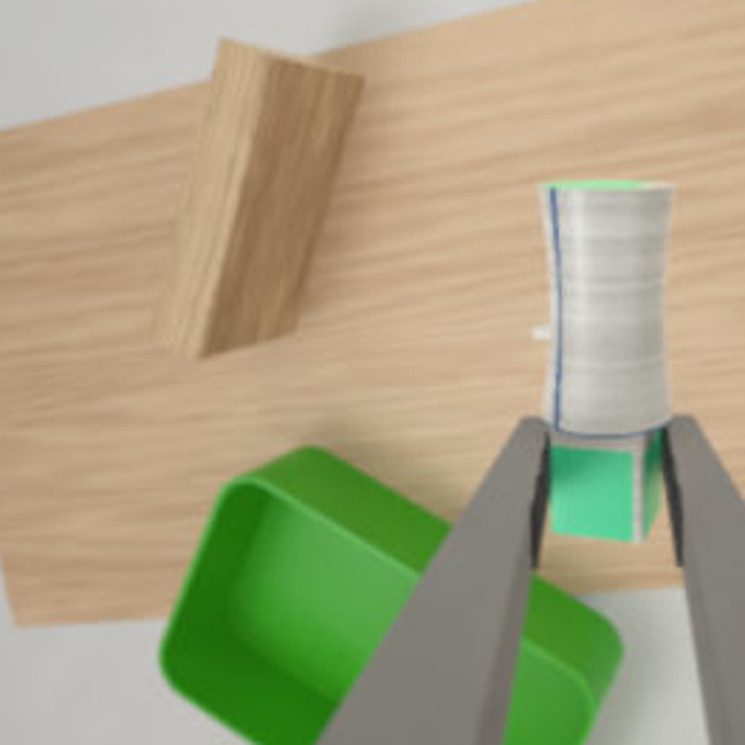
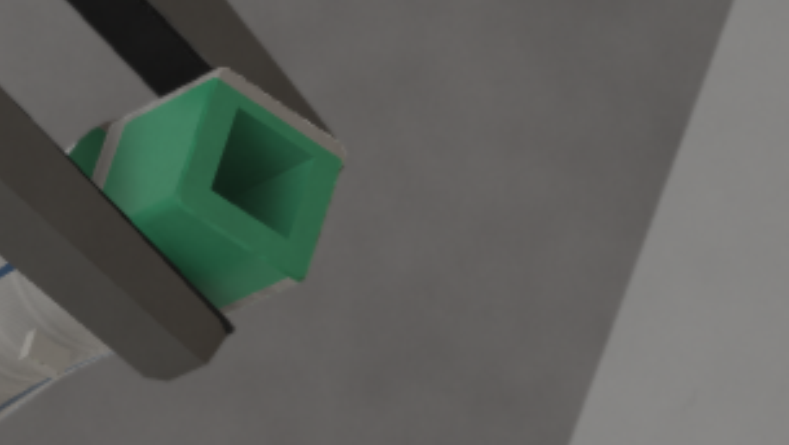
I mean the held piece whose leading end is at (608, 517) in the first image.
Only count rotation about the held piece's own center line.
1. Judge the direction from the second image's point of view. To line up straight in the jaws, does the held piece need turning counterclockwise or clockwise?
Clockwise

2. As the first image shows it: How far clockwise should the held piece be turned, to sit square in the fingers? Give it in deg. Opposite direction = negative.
-15

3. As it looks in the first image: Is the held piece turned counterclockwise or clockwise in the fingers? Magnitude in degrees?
Clockwise, 15°
